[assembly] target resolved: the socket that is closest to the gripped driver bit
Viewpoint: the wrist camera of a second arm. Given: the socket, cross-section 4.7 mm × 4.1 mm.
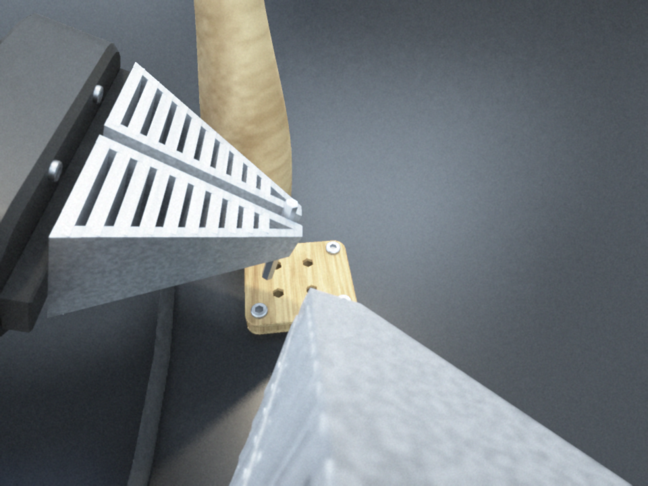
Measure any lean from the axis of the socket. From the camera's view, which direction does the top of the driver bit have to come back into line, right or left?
Left
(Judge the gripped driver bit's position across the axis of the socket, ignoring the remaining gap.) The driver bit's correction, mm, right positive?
4 mm
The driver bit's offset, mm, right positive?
-4 mm
